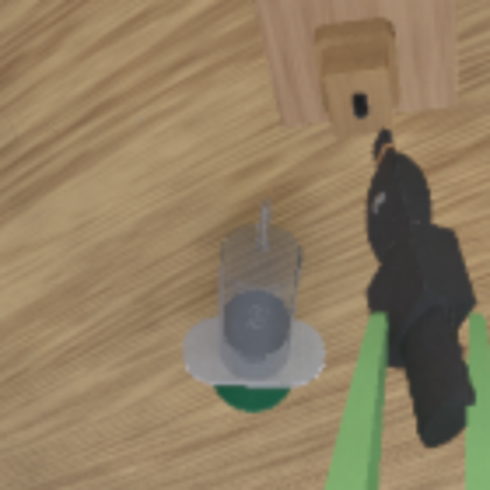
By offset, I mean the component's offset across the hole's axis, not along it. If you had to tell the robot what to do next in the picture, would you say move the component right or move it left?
I'd say move it left.
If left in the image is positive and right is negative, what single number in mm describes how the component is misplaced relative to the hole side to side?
-3.3 mm
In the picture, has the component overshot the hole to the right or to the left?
It has overshot to the right.
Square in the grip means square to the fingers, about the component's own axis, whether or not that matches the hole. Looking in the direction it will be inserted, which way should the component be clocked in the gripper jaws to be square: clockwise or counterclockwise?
Counterclockwise
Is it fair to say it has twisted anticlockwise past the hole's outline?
No
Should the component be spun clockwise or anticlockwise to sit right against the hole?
anticlockwise
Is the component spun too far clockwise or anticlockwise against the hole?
clockwise
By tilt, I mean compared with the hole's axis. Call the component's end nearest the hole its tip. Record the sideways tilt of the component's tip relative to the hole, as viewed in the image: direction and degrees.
Left, 4°
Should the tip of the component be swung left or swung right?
It should be swung right.
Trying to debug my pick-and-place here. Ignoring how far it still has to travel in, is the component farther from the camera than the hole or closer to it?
Closer
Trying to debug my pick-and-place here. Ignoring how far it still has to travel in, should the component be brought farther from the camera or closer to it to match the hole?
Farther
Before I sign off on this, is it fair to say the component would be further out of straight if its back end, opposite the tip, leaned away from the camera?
No
